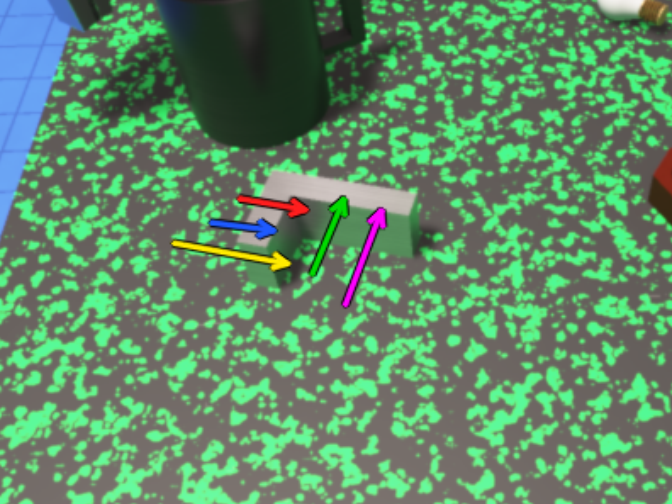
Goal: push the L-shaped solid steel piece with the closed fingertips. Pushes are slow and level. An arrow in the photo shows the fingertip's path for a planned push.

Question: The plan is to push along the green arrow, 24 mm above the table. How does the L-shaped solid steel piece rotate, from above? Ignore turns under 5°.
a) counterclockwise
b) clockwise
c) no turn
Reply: a
